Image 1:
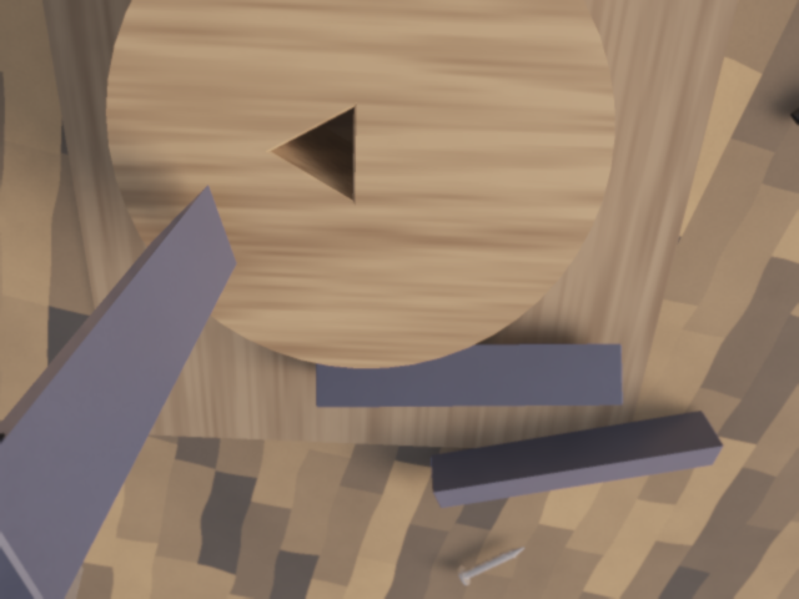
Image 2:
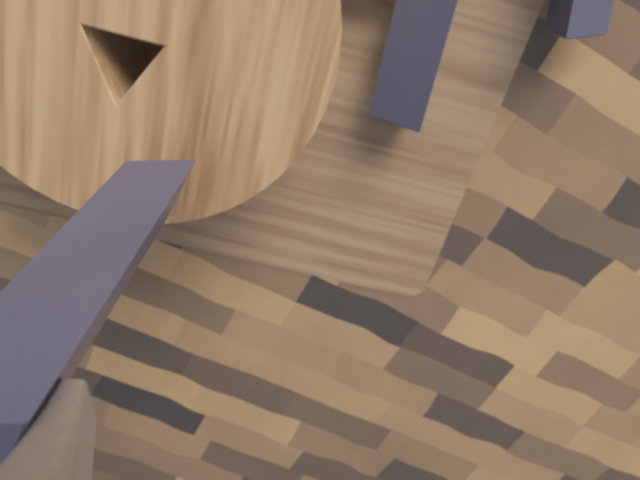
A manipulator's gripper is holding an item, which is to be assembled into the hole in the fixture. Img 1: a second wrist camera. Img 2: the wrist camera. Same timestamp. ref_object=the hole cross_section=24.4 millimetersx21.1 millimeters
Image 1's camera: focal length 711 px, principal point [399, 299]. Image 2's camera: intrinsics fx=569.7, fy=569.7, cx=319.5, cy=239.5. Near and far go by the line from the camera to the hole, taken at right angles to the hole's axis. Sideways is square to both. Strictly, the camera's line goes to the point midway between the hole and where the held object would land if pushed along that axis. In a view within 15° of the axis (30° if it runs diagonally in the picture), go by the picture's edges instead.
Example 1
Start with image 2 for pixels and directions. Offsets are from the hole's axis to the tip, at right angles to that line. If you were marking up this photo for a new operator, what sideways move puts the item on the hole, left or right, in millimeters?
Left, 10 mm
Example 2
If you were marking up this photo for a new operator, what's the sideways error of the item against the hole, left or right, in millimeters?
Right, 10 mm
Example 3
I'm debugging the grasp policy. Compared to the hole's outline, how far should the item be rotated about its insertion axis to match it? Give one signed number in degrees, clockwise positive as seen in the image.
15°
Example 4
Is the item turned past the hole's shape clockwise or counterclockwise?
counterclockwise
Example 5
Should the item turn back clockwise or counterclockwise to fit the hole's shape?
clockwise
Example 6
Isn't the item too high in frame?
No
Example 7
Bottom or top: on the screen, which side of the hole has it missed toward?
bottom
